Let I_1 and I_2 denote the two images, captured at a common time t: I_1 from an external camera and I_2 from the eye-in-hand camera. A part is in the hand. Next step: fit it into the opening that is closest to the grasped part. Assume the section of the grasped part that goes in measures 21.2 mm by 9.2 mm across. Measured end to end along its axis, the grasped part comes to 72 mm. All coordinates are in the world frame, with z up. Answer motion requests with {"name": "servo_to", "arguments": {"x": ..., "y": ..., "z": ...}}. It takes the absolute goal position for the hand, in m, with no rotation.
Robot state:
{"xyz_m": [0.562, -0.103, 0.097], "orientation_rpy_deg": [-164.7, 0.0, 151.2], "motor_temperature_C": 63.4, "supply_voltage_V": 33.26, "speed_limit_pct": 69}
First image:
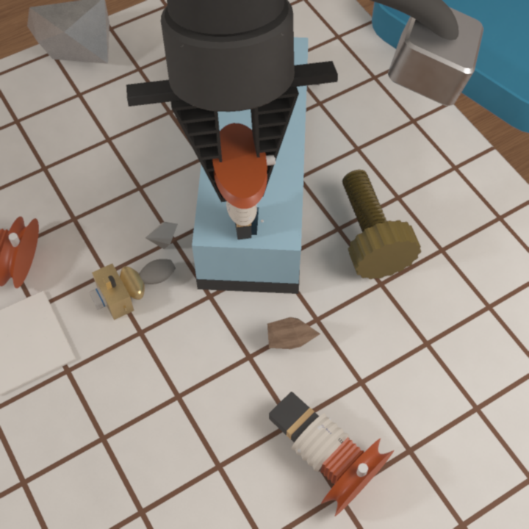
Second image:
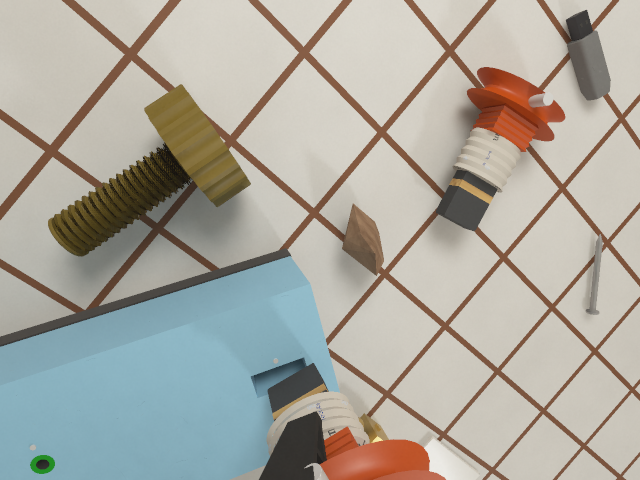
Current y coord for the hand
-0.103

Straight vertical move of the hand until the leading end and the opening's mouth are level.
{"name": "servo_to", "arguments": {"x": 0.562, "y": -0.103, "z": 0.097}}

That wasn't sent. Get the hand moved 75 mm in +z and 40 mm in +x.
{"name": "servo_to", "arguments": {"x": 0.602, "y": -0.103, "z": 0.172}}

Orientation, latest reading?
[-164.7, 0.0, 151.2]
